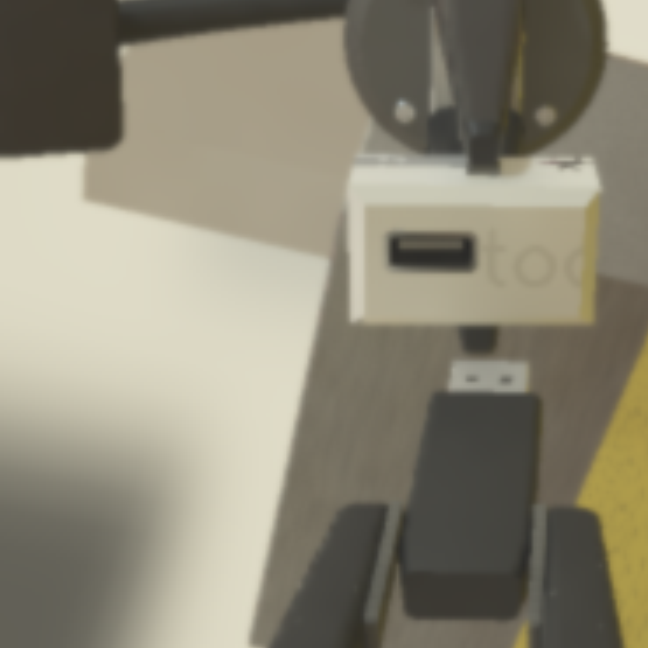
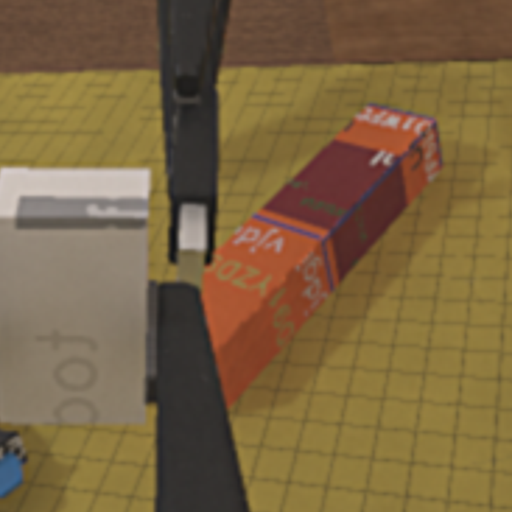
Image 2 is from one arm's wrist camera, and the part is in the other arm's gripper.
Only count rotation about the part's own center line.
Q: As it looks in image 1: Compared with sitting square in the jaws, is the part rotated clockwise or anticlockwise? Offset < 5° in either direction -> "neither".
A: neither
